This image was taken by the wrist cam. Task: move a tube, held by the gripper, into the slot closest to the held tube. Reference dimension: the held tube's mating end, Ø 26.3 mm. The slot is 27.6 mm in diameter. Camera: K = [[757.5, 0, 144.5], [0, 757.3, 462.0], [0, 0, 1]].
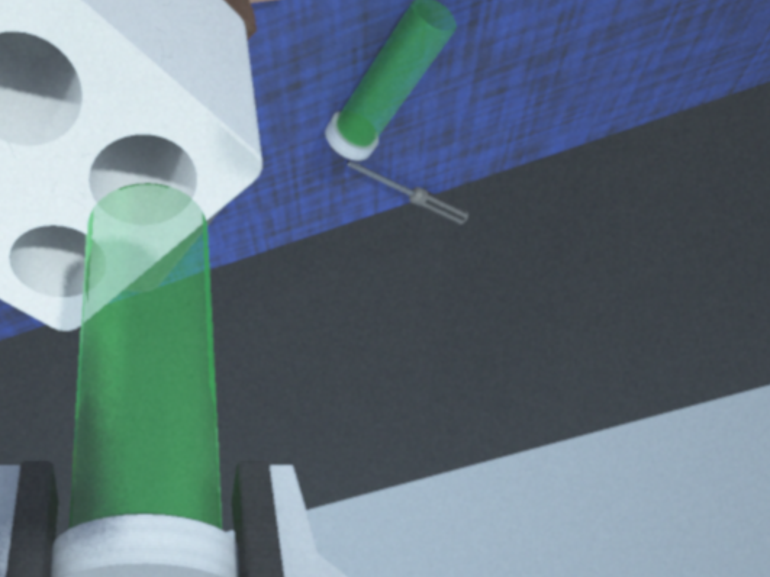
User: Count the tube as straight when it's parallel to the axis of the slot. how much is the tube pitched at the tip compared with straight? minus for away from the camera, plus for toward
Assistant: +2°

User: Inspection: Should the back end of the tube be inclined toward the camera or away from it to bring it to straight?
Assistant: The back end should be inclined 2° toward the camera.

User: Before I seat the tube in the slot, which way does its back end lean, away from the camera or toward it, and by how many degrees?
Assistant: Away from the camera, by 2 degrees.

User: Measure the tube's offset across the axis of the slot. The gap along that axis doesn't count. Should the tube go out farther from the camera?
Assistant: Yes

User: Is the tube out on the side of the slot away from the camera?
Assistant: No

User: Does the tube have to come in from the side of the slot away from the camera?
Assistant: No

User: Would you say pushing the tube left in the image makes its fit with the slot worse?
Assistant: No

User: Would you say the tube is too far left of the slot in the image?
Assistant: No
